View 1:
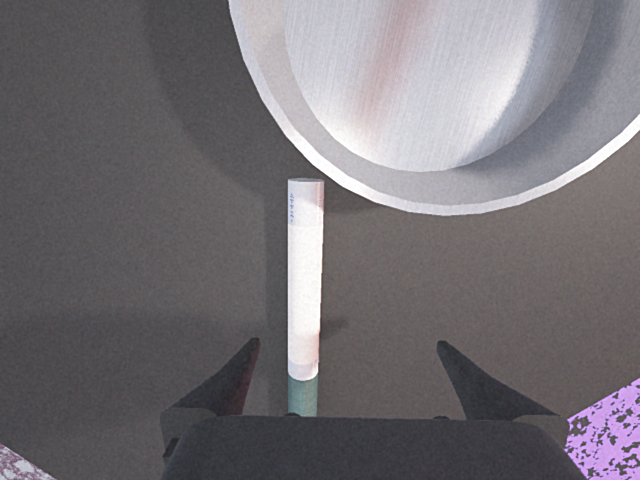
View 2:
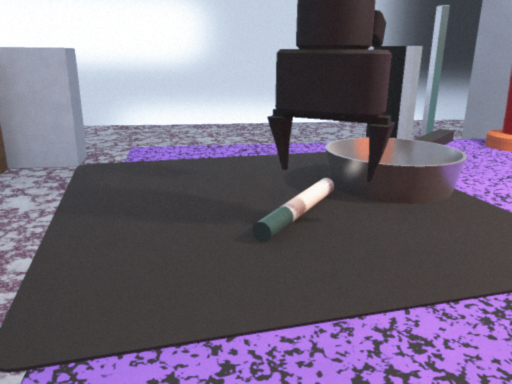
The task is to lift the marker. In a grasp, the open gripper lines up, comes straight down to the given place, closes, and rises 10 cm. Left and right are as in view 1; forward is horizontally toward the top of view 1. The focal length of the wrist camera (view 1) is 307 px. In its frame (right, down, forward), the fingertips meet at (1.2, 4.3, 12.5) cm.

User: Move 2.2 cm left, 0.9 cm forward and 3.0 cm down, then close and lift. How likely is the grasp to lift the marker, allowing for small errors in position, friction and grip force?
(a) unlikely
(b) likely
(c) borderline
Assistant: b

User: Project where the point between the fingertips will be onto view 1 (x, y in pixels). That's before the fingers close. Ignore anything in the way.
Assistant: (299, 289)

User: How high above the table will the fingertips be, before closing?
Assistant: 0.7 cm
